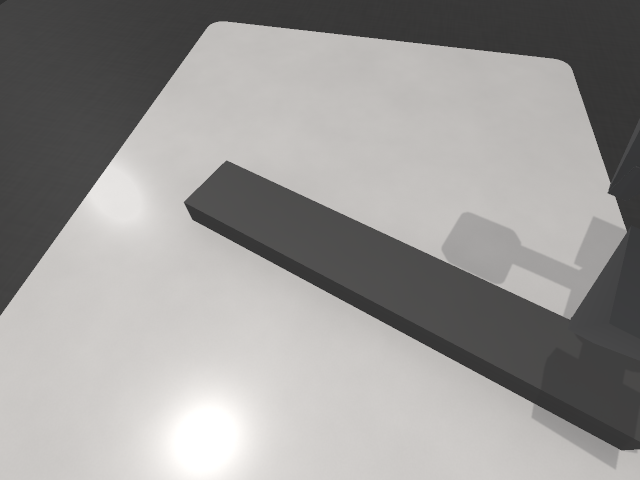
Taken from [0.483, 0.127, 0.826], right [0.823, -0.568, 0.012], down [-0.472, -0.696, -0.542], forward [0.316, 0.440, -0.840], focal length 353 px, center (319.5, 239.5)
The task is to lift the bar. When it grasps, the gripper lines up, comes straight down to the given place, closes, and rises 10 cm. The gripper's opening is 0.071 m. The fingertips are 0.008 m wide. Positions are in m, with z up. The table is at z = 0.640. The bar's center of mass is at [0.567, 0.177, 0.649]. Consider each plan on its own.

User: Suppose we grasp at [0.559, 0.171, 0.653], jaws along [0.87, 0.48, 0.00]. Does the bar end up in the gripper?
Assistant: Yes

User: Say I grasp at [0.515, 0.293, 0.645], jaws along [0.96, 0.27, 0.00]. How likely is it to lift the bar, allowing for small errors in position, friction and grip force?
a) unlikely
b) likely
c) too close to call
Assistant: c

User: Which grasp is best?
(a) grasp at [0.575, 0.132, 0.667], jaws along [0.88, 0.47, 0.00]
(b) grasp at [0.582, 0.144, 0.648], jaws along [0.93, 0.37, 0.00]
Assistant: (b)

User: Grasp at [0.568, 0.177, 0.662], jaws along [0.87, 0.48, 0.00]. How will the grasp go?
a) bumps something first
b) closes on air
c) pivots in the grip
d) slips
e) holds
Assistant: b

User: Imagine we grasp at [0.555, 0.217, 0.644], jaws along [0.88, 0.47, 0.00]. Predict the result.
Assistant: It's held firmly, and lifts cleanly.

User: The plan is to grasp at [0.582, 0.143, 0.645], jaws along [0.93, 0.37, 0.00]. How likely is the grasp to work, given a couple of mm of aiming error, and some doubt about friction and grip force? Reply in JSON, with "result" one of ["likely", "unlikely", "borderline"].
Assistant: {"result": "likely"}

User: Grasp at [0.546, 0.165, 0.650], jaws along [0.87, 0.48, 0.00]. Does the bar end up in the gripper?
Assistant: No.

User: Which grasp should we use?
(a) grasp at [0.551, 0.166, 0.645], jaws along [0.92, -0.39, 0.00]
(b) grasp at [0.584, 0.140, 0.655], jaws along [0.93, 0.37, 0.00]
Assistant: (b)
